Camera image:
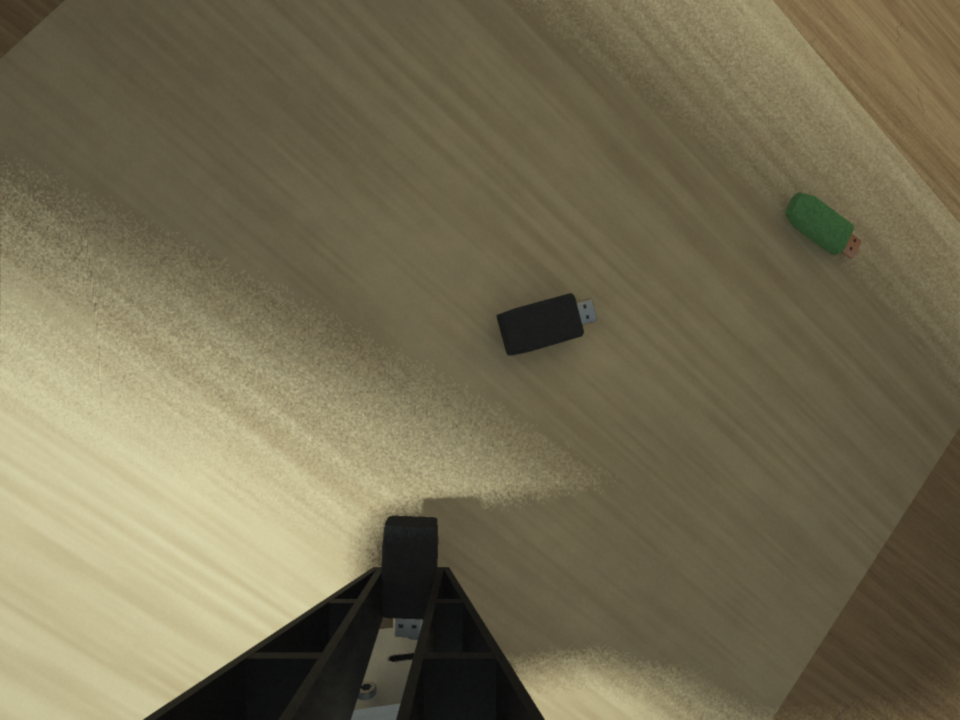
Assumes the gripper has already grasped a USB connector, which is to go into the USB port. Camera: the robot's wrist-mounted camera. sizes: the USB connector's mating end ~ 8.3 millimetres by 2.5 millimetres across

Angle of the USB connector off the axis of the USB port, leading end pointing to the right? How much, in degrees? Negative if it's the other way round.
-1

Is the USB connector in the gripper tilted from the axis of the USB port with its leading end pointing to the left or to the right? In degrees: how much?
left, 1°

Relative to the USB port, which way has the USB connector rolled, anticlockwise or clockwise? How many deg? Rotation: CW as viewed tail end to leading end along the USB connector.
clockwise, 13°

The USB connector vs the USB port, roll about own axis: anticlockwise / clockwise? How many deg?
clockwise, 13°

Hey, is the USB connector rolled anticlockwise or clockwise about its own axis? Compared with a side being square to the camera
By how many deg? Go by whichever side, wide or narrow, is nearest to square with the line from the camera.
clockwise, 7°
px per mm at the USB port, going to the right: 3.6
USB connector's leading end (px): (407, 635)

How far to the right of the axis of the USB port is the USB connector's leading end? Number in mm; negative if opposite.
0.9

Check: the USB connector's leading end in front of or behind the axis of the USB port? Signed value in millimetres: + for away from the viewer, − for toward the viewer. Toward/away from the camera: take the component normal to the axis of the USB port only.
-0.4
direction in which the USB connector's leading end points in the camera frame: [-0.04, 1.00, 0.05]
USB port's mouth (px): (404, 657)
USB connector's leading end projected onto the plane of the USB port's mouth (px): (407, 658)
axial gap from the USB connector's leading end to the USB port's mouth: 6.4 mm
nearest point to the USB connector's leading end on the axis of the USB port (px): (404, 634)
